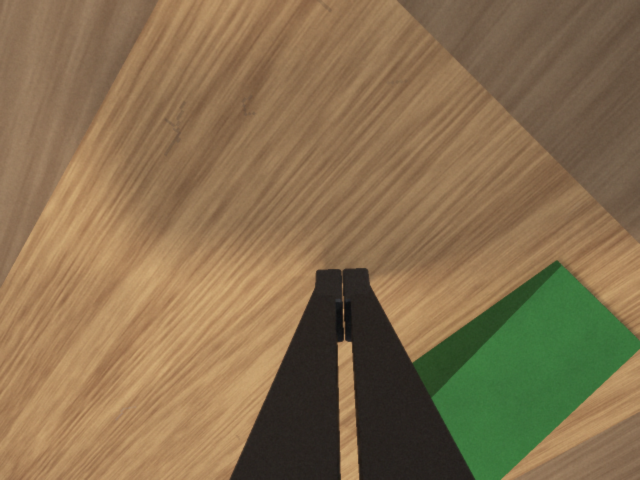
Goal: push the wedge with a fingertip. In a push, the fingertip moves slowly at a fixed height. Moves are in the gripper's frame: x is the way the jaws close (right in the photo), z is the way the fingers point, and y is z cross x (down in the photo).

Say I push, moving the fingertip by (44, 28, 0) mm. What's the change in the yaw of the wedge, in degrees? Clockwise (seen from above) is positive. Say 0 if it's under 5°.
17

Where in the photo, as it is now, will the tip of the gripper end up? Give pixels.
(486, 356)

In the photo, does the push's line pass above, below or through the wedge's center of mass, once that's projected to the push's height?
Above it

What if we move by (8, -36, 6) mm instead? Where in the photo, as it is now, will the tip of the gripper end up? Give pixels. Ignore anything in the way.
(367, 158)
